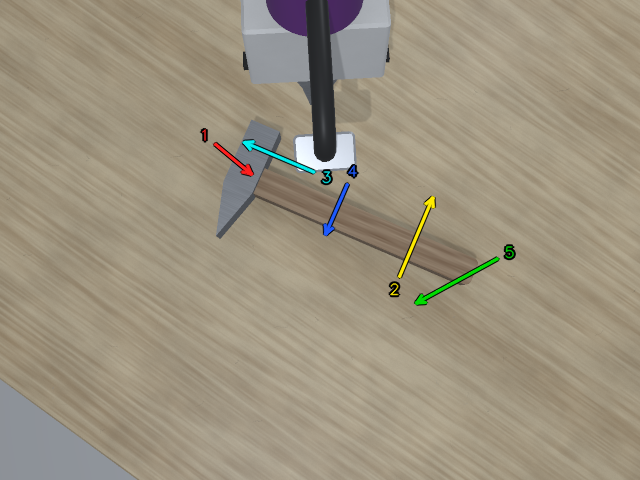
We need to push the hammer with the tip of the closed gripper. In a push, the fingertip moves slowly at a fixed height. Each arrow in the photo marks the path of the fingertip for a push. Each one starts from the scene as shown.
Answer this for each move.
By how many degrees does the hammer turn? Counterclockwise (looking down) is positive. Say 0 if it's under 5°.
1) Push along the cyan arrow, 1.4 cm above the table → 35
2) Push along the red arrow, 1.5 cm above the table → 0
